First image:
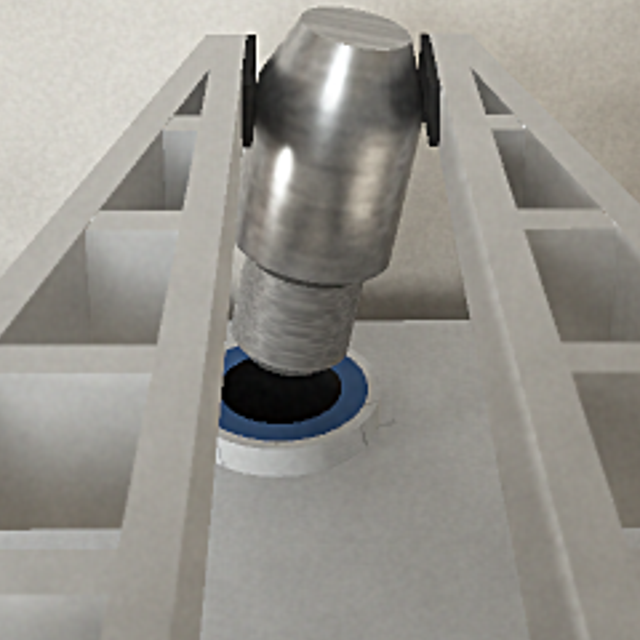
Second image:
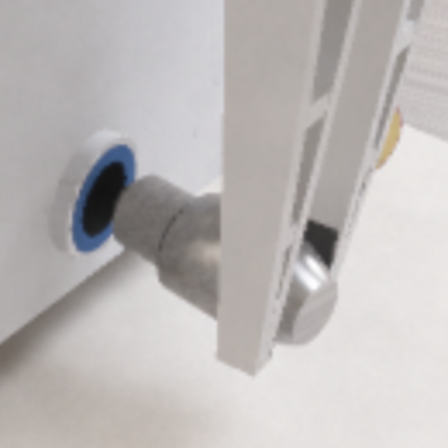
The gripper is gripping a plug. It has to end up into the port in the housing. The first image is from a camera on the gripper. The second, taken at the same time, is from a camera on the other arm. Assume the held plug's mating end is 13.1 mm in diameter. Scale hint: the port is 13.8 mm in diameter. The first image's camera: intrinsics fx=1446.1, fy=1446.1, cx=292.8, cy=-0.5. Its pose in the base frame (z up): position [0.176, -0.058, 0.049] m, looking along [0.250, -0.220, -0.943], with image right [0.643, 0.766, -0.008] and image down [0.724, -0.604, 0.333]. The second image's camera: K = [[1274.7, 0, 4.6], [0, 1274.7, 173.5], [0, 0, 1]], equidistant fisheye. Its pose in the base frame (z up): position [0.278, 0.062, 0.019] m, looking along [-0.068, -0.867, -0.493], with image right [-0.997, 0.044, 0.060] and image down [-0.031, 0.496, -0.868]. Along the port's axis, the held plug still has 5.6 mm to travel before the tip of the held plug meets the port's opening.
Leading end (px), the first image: [286, 351]
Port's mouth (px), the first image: [280, 387]
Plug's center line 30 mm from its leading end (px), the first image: [339, 104]
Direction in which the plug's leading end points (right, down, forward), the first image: [-0.18, 0.93, 0.32]
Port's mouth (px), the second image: [104, 199]
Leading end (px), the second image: [130, 205]
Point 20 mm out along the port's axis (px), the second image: [206, 242]
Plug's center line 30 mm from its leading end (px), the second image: [271, 287]
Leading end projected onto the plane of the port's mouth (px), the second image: [103, 193]
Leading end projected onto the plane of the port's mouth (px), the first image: [286, 394]
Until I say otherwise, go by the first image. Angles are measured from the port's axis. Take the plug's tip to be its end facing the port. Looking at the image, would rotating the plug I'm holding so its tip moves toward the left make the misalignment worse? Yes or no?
Yes
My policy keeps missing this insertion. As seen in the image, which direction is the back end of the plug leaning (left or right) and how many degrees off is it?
Right, 11 degrees
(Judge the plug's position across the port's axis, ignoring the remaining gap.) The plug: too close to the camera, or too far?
Too close
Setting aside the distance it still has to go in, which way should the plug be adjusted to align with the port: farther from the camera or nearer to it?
Farther
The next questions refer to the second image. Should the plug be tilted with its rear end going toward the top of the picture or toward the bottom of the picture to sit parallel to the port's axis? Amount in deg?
Up, 6°
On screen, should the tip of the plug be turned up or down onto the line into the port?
down
